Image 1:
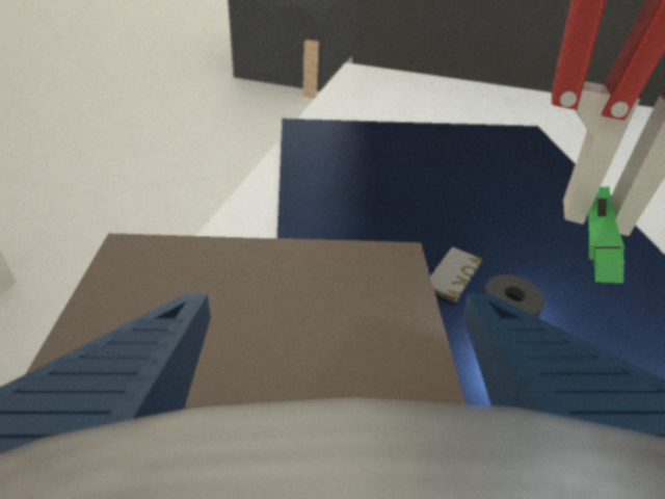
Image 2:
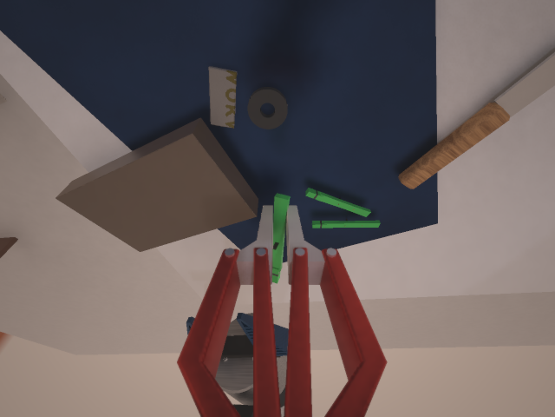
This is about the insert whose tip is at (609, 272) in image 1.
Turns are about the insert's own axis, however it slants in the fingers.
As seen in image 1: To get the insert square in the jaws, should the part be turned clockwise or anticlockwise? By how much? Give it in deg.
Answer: clockwise, 19°
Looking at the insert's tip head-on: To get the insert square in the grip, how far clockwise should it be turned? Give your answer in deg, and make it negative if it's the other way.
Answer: +19
